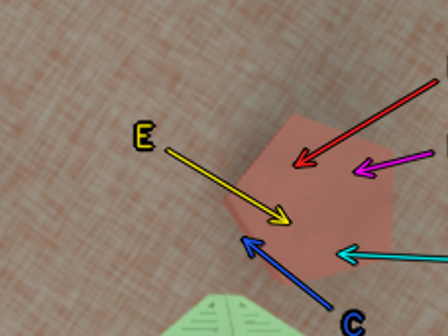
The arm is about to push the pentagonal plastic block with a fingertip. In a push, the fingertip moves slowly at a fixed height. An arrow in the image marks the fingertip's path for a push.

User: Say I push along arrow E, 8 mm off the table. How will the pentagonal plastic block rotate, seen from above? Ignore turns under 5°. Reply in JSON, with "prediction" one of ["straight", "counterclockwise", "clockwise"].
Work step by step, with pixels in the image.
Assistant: The push goes from (167, 150) to (287, 222).
In the image, it goes mostly right.
The center of mass is at (309, 202). Projected to the push's height, it's at (305, 203).
The push's line passes below the center of mass.
Pushing right, below the center of mass, turns it counterclockwise.
Answer: {"prediction": "counterclockwise"}
